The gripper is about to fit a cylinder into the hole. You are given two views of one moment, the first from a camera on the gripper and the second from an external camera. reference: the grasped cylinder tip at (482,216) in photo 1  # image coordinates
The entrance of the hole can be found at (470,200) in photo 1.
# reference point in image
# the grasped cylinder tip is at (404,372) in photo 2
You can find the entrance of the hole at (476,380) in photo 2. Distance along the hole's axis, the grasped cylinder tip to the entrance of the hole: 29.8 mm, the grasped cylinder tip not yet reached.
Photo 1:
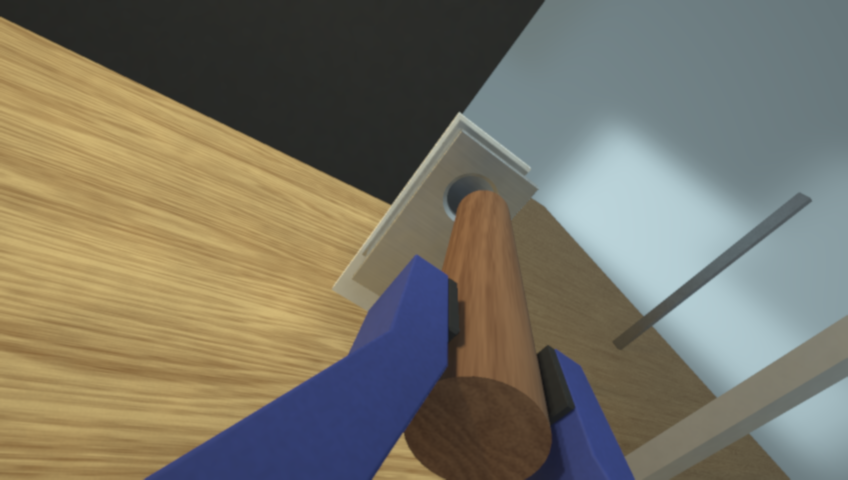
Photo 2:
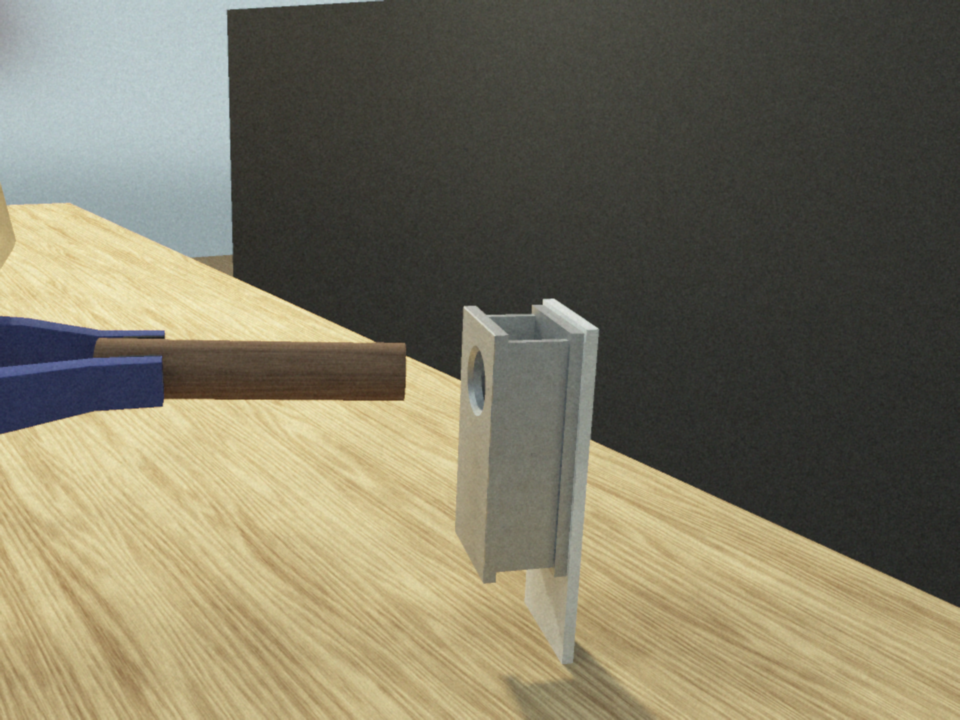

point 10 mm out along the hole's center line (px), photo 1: (471,207)
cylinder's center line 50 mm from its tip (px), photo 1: (481,263)
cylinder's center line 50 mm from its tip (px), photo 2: (274,370)
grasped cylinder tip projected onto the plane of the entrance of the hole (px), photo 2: (477,369)
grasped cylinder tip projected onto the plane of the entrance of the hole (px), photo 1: (478,193)

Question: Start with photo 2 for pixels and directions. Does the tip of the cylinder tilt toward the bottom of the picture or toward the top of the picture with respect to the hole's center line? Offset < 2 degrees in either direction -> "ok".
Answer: down

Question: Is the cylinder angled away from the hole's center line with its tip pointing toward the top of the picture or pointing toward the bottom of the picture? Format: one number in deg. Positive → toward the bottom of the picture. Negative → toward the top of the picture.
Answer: 2.7

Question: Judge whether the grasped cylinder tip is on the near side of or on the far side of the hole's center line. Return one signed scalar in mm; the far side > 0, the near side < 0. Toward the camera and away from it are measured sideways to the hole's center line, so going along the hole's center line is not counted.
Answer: -2.2

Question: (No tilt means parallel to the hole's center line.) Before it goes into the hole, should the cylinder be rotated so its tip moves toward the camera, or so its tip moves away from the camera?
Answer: It should be rotated so its tip moves away from the camera.

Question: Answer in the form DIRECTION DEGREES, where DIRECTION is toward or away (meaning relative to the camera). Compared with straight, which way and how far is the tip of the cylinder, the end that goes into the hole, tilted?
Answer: toward 6.6
